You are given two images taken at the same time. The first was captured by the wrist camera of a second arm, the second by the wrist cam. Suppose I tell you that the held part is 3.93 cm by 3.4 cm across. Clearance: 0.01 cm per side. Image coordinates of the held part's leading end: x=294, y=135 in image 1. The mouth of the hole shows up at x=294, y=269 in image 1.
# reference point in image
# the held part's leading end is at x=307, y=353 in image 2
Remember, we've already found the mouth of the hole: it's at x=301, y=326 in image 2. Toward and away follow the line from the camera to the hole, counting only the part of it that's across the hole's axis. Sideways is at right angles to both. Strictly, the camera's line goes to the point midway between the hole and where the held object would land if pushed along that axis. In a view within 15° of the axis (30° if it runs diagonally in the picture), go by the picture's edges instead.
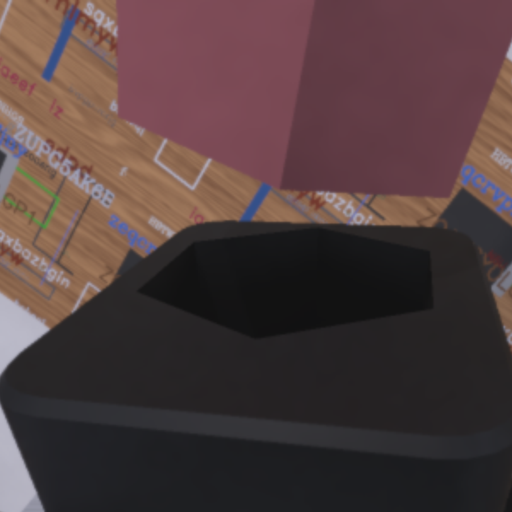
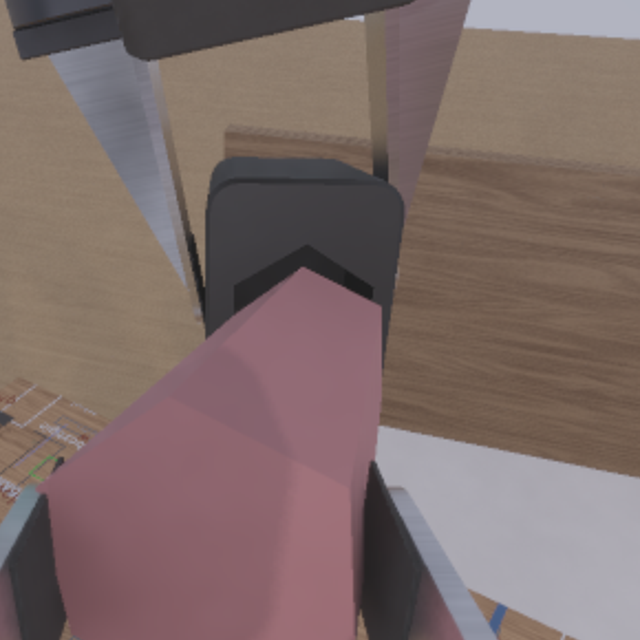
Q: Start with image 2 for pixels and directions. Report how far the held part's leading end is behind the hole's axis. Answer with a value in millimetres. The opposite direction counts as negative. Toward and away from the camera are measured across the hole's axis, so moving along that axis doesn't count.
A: 2
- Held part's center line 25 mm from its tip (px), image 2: x=291, y=384
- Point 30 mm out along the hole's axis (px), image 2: x=315, y=366
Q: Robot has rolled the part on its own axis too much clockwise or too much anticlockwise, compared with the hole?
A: anticlockwise
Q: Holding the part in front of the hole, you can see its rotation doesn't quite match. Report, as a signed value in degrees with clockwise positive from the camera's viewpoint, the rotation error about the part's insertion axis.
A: -7.7 degrees
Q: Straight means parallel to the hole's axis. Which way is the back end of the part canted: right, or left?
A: It's canted left.
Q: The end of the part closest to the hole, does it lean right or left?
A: It leans right.
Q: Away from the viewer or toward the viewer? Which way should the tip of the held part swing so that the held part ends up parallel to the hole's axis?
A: Toward
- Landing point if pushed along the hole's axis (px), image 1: x=296, y=263
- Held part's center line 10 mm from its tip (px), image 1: x=314, y=29
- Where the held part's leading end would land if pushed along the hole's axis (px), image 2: x=300, y=335
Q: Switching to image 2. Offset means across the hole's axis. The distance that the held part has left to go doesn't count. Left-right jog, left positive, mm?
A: -1 mm
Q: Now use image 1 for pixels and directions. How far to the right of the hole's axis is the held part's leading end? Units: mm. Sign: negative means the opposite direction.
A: 0
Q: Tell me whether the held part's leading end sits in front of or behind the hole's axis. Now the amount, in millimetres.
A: Behind, 2 mm
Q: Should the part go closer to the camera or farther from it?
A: Closer
